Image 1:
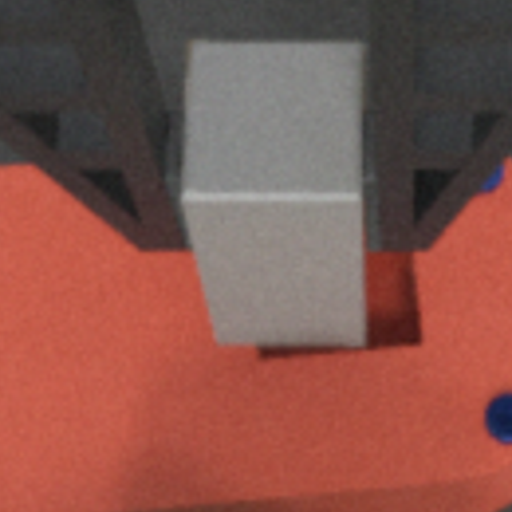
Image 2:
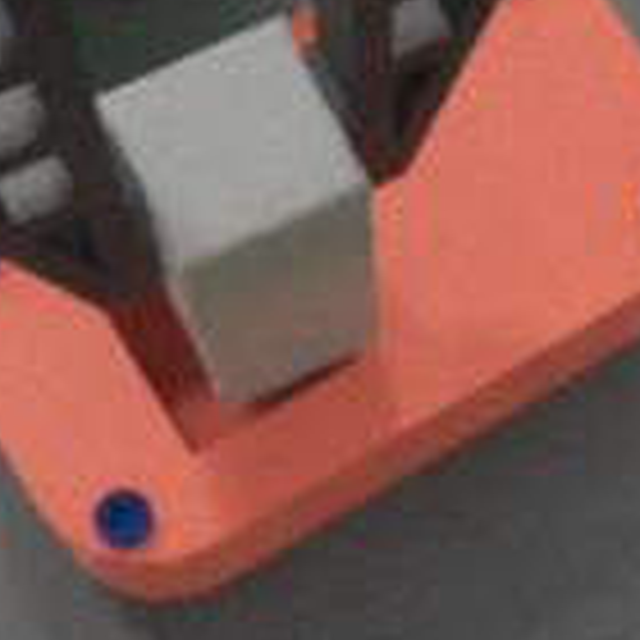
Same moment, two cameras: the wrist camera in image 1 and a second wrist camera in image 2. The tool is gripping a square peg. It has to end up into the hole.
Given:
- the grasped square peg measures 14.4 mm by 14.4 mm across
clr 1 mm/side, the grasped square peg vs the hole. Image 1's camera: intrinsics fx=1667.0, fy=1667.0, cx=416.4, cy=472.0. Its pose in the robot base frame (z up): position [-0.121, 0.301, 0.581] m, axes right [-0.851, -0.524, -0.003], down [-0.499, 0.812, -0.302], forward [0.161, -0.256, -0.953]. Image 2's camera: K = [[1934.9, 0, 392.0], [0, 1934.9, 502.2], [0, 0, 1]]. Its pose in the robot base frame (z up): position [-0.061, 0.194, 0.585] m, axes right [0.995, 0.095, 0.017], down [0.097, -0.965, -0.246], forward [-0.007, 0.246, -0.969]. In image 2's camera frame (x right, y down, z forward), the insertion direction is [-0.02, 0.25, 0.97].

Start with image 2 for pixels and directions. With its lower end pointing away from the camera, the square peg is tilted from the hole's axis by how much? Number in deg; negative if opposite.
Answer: 0
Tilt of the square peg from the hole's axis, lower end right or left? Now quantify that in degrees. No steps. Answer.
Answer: 2° right
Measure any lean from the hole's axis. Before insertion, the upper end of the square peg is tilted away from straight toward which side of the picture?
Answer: Left
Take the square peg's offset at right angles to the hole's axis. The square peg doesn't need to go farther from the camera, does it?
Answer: No, it doesn't.
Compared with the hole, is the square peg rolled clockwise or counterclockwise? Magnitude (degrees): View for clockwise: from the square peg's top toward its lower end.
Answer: 6° clockwise
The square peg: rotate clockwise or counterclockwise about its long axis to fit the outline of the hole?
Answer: counterclockwise
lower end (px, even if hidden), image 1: (292, 279)
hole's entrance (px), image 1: (334, 276)
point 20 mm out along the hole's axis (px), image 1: (322, 182)
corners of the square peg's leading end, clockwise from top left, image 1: (226, 216), (360, 217), (359, 342), (222, 341)
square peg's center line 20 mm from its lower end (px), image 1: (281, 188)
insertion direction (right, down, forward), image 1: [0.00, 0.30, 0.95]
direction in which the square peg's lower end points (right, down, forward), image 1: [-0.02, 0.29, 0.96]
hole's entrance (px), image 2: (226, 330)
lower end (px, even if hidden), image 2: (267, 304)
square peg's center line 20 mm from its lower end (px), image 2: (247, 212)
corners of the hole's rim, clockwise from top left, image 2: (94, 300), (260, 207), (358, 360), (191, 458)
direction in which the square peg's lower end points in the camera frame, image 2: [0.01, 0.25, 0.97]
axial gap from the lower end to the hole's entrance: 0.4 mm
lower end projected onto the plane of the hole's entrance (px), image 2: (268, 306)
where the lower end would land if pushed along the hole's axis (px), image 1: (292, 280)
